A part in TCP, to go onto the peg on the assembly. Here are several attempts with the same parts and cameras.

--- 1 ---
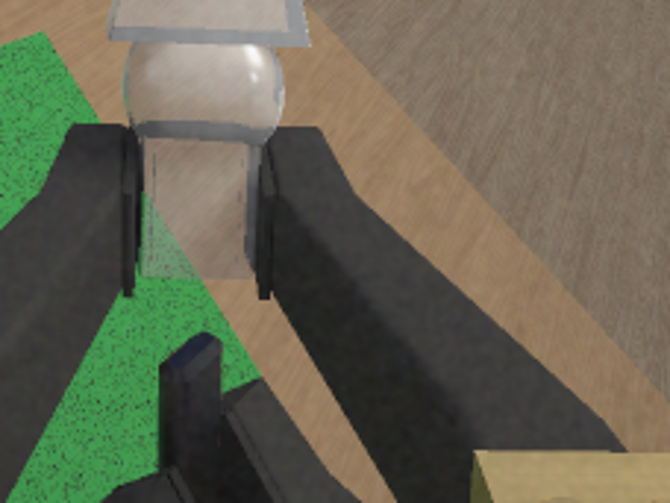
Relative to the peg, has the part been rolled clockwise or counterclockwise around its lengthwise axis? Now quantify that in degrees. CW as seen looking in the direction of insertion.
45 degrees clockwise
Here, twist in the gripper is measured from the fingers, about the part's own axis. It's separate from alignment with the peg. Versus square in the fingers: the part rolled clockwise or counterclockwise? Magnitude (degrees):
6 degrees counterclockwise
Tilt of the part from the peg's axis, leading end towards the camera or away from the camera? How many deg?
15 degrees towards
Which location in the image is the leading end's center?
(193, 265)
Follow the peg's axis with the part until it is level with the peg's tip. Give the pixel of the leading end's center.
(190, 351)

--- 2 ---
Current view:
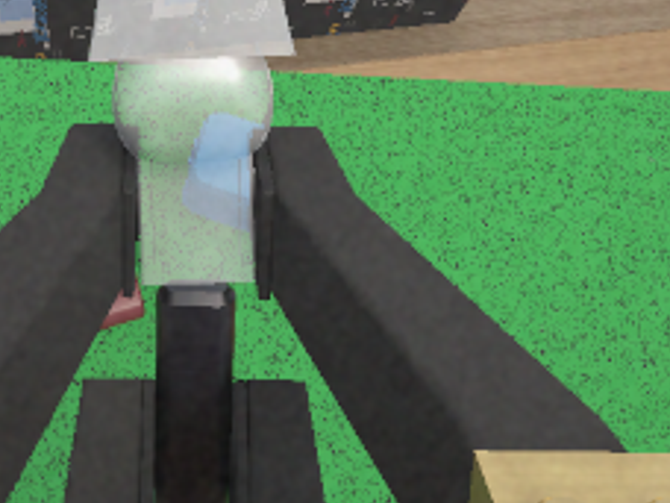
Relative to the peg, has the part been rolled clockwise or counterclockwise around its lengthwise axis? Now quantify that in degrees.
0 degrees
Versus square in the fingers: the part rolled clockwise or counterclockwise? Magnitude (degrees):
0 degrees
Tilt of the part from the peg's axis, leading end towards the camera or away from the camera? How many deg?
9 degrees towards
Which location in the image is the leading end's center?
(197, 268)
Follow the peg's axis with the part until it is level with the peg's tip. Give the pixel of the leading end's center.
(197, 293)

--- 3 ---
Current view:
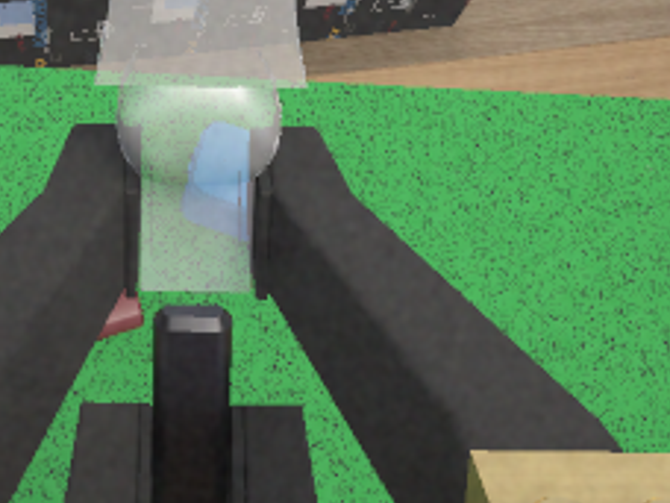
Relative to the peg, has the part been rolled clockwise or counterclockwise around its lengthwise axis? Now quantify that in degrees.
0 degrees
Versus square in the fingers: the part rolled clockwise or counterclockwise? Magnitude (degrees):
0 degrees
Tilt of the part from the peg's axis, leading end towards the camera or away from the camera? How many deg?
0 degrees
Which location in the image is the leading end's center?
(194, 270)
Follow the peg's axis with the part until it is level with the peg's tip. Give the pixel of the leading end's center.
(193, 310)

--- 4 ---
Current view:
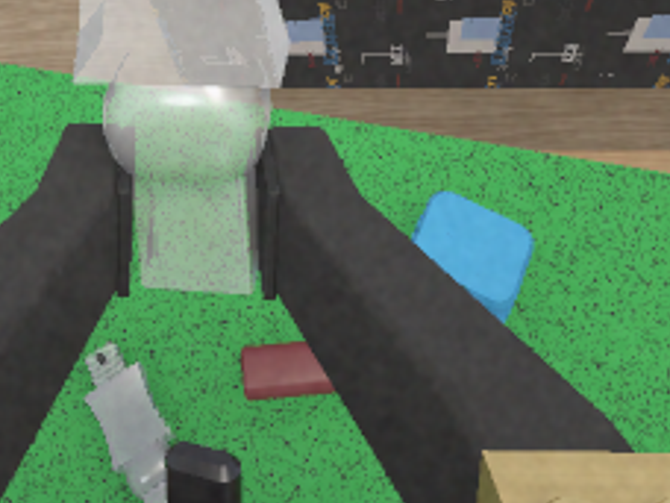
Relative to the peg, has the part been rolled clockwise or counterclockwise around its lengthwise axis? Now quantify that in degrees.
7 degrees counterclockwise
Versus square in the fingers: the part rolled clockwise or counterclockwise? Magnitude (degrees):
13 degrees clockwise
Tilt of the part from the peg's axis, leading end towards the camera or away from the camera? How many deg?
0 degrees
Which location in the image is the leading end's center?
(202, 270)
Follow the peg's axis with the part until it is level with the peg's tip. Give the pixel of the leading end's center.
(207, 441)

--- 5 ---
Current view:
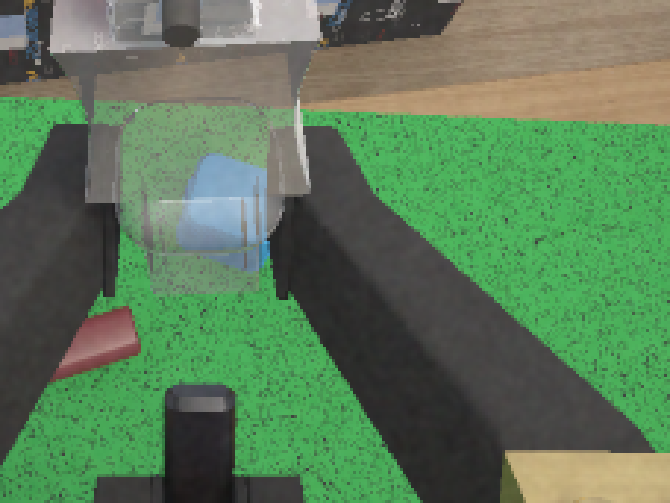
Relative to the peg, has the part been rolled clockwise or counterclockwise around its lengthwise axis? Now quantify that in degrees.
1 degree clockwise
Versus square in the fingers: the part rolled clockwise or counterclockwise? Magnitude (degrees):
1 degree counterclockwise
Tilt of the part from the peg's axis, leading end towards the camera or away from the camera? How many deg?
30 degrees away
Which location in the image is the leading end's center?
(205, 261)
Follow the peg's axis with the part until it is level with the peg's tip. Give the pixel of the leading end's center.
(201, 400)

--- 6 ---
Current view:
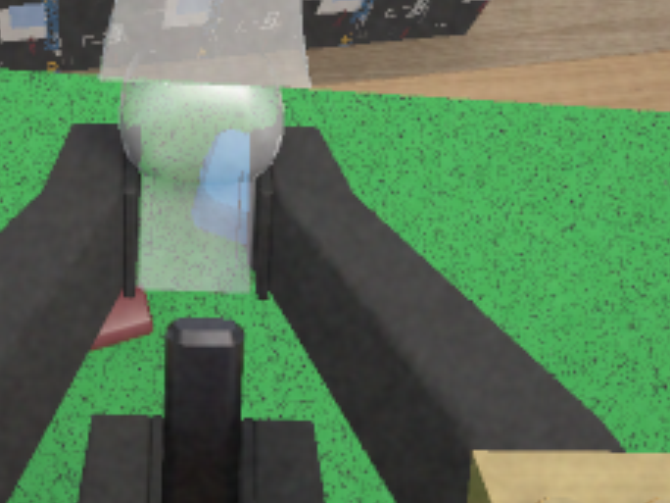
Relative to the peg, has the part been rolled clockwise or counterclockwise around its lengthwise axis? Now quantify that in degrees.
1 degree counterclockwise
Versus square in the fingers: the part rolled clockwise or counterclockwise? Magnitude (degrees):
0 degrees
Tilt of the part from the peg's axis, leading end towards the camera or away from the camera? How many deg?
1 degree towards
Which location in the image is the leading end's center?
(192, 270)
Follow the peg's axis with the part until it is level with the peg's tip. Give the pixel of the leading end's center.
(190, 324)

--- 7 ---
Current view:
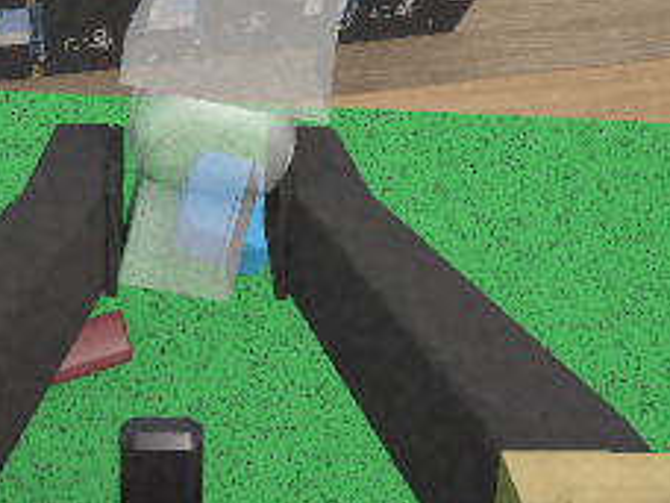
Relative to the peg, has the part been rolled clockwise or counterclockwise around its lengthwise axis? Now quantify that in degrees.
0 degrees
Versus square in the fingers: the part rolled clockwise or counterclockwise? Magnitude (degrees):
0 degrees
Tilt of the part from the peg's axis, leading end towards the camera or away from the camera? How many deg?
4 degrees away
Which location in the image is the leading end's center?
(172, 269)
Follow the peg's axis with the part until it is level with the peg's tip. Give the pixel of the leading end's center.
(170, 356)

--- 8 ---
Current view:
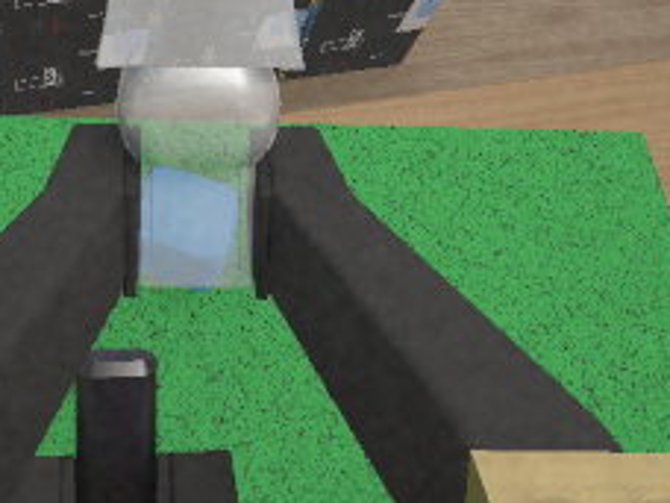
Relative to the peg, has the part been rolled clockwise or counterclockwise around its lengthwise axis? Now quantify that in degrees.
3 degrees clockwise
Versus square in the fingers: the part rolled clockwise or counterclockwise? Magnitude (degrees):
0 degrees
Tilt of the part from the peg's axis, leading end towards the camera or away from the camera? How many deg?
3 degrees towards
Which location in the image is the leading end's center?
(194, 269)
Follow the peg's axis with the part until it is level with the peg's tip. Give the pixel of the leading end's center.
(193, 339)
